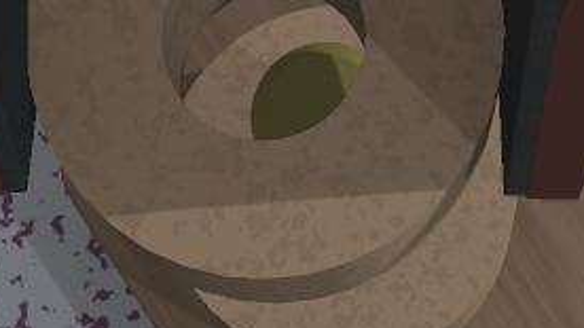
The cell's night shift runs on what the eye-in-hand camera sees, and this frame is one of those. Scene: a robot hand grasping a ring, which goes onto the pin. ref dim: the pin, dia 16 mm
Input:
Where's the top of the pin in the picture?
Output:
(323, 110)

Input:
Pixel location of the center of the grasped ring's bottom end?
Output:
(276, 83)

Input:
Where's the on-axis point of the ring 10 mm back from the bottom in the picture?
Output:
(266, 48)

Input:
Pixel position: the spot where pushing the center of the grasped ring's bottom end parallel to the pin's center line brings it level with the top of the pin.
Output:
(282, 105)

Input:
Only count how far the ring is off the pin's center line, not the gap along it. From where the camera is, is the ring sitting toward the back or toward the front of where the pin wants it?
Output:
back

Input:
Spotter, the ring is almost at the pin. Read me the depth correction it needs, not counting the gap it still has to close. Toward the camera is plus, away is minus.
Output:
+1.6 mm

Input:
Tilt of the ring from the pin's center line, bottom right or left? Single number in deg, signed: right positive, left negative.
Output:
0

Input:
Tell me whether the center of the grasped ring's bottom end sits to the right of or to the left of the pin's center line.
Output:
Left

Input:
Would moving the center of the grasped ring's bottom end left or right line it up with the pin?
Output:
Right
